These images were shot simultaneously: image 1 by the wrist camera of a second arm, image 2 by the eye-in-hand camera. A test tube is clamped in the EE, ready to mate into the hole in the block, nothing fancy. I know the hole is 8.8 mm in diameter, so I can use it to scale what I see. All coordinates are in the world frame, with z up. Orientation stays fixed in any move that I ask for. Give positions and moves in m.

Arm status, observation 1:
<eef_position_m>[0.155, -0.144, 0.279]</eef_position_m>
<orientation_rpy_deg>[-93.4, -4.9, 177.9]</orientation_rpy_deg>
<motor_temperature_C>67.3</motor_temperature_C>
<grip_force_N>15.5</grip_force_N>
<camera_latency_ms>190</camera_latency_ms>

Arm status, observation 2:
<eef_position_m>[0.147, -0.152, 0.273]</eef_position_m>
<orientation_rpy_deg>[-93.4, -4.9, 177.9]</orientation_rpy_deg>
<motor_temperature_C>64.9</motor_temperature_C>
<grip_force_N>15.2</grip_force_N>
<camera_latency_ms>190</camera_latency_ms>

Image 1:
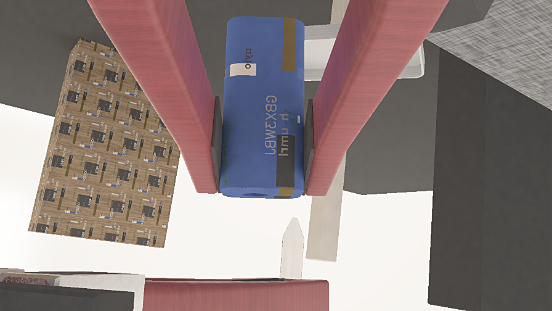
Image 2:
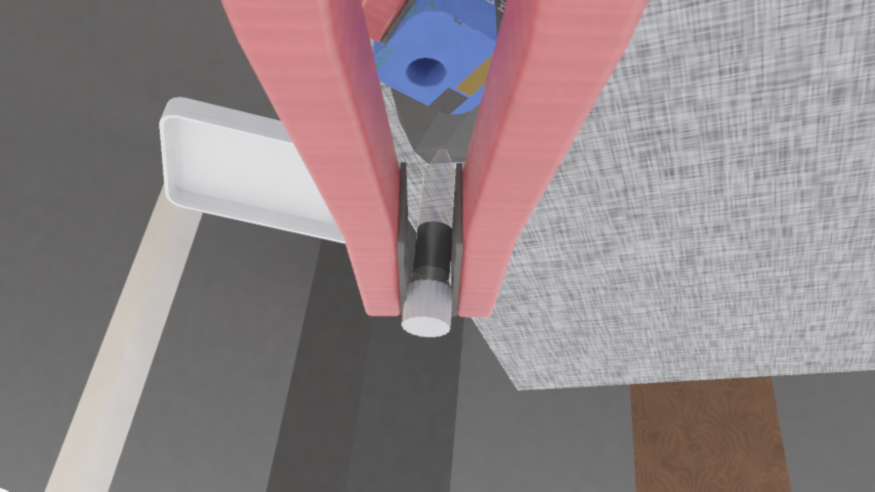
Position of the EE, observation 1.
[0.155, -0.144, 0.279]
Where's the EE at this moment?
[0.147, -0.152, 0.273]
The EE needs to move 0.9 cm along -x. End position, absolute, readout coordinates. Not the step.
[0.138, -0.152, 0.273]
